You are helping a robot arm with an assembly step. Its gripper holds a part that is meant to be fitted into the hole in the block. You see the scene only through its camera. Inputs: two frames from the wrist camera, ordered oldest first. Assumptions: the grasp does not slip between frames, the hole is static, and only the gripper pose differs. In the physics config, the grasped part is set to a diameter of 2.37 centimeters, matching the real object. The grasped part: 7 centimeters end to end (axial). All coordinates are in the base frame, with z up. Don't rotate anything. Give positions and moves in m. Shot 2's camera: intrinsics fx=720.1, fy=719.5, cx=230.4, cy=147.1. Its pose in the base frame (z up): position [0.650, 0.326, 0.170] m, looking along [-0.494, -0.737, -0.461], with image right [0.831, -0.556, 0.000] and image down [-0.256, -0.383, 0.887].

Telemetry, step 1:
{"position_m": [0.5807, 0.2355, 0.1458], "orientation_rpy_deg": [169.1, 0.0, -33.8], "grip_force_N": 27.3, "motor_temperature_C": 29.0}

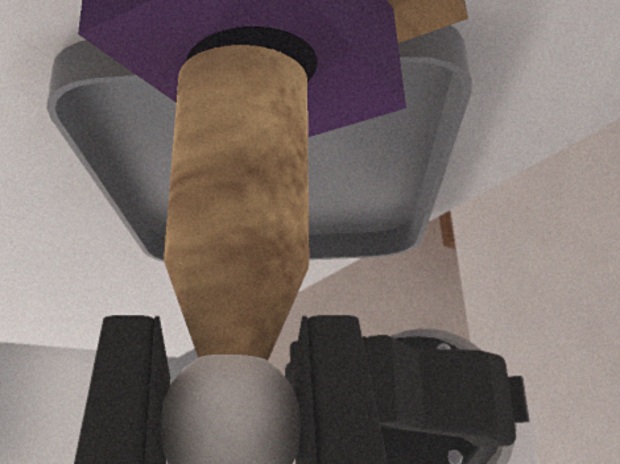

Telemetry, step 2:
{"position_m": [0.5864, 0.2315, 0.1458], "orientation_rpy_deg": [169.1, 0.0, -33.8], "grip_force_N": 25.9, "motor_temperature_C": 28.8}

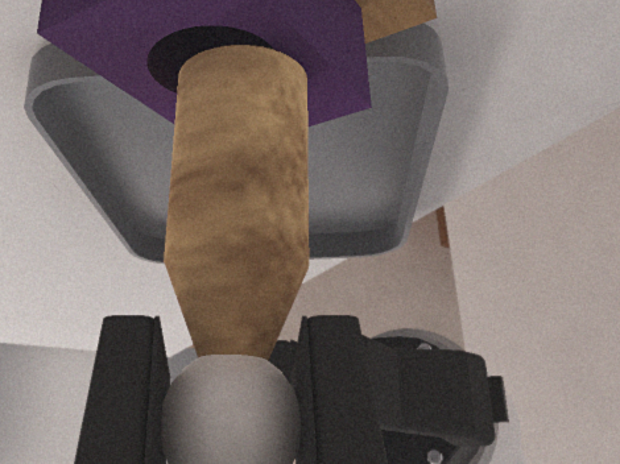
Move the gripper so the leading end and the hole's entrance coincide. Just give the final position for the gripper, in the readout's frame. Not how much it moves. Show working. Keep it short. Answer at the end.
Now at [0.5864, 0.2315, 0.1458]
Move by [-0.0028, 0.0056, -0.0009]
x: 0.5864 - 0.0028 = 0.5836
y: 0.2315 + 0.0056 = 0.2371
z: 0.1458 - 0.0009 = 0.1449
Answer: [0.5836, 0.2371, 0.1449]

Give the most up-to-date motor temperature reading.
28.8 C
